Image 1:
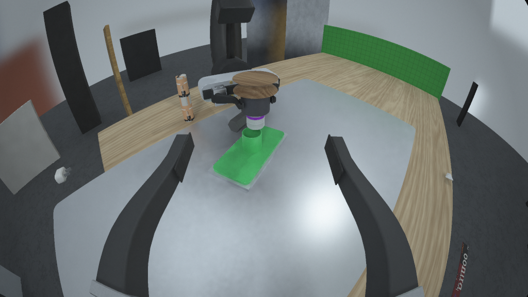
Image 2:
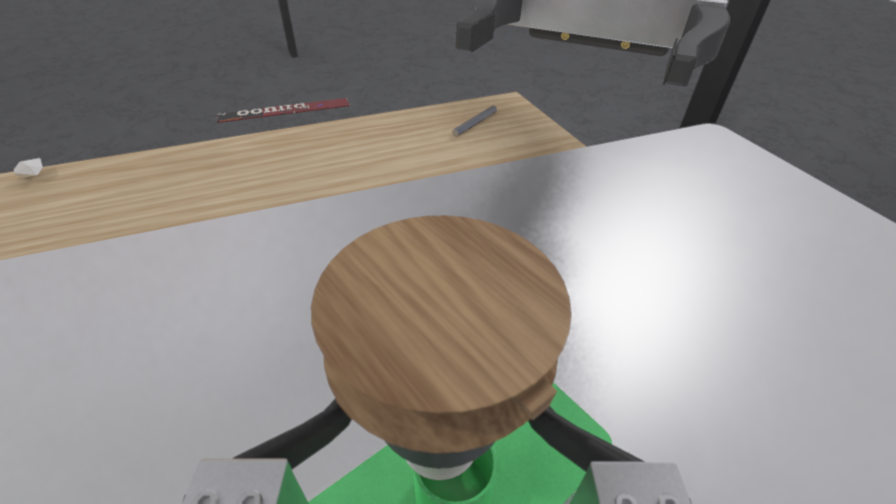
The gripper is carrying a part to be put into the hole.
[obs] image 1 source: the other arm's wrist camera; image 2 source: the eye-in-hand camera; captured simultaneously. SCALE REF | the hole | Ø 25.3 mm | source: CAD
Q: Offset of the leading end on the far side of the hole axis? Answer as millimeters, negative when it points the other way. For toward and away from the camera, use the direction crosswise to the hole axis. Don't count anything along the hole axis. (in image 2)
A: 0.9
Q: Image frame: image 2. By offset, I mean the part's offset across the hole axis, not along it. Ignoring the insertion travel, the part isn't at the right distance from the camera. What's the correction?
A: Bring it closer to the camera.
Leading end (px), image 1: (255, 125)
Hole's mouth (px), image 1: (251, 132)
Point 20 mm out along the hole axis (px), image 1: (251, 120)
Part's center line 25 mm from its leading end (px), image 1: (255, 109)
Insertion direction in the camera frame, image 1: [-0.01, 0.75, 0.66]
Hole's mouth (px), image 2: (455, 460)
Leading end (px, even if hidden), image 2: (439, 441)
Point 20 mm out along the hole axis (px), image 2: (457, 431)
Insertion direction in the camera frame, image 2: [-0.02, 0.74, 0.67]
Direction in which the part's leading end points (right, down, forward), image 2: [-0.02, 0.74, 0.67]
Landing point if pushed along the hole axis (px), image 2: (439, 456)
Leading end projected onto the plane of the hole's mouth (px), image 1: (255, 131)
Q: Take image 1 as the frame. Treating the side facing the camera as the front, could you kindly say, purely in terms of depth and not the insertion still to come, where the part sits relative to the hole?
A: Behind it
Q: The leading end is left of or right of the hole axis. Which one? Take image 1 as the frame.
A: Right
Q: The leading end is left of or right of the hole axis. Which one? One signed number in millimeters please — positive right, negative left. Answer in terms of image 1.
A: 5.3
